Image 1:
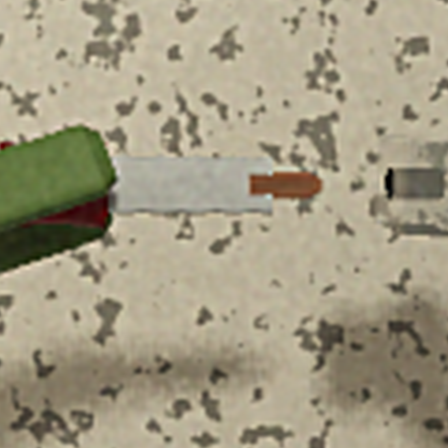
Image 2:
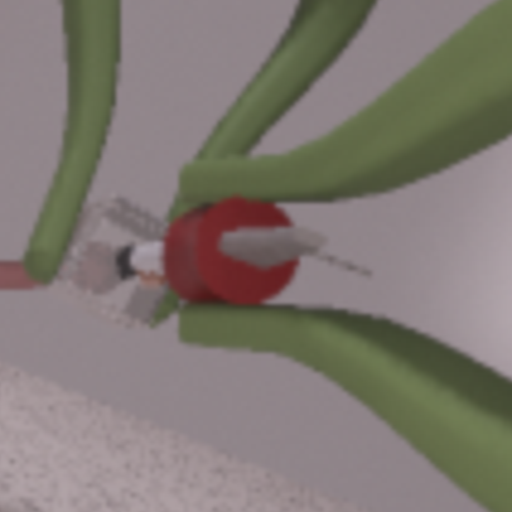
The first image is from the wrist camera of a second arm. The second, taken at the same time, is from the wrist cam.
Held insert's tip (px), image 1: (322, 185)
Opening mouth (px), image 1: (389, 183)
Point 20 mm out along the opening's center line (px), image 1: (237, 179)
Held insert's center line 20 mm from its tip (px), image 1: (167, 185)
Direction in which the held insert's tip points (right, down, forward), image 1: [0.98, 0.00, 0.22]
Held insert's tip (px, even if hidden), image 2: (146, 268)
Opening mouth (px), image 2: (132, 260)
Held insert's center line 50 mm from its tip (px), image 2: (276, 244)
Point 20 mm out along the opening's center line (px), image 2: (168, 253)
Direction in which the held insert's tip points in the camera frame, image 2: [-0.09, 0.07, 0.99]
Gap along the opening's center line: 8.7 mm
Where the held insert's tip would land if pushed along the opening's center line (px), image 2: (131, 271)
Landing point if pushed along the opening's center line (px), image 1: (386, 187)
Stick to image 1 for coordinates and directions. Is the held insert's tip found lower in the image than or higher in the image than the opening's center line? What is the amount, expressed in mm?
Lower, 0.5 mm
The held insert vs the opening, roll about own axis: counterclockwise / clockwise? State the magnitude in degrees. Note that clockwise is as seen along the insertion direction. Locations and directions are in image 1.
Can't tell exactly from this view: somewhere between 1° counterclockwise and 36° counterclockwise. I'd look again from closer, or from another side.
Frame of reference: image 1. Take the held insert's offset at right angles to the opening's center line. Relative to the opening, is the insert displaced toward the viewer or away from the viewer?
Away from the viewer
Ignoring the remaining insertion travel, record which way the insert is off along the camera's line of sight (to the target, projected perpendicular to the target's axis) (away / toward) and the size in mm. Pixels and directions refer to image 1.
Away, 1.3 mm
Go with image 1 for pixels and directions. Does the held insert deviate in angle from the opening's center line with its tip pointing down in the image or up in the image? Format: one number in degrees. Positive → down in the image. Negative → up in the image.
-1
